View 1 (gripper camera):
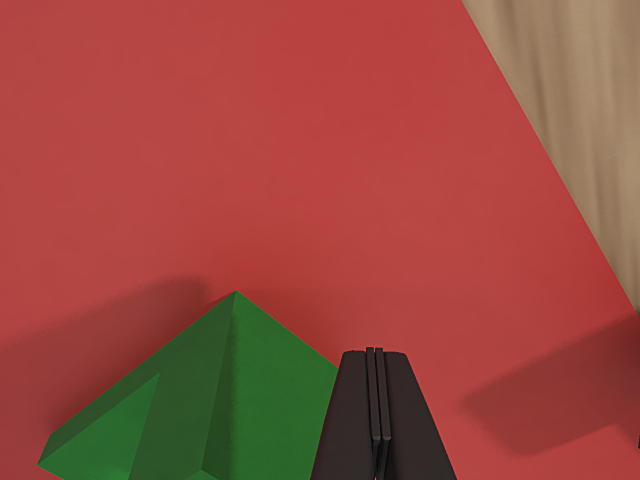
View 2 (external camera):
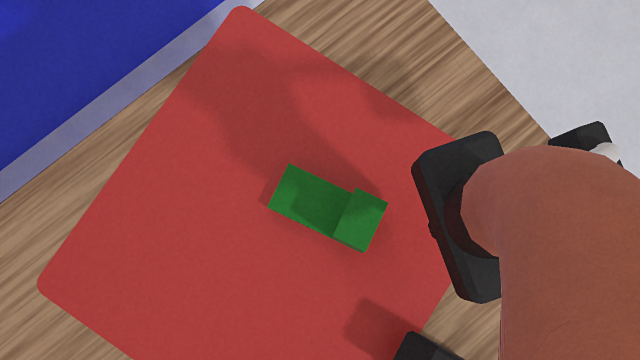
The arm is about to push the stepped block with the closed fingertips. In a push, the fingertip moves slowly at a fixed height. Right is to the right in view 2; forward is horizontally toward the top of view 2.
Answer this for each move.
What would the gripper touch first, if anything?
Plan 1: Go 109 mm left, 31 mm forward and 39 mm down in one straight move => The stepped block
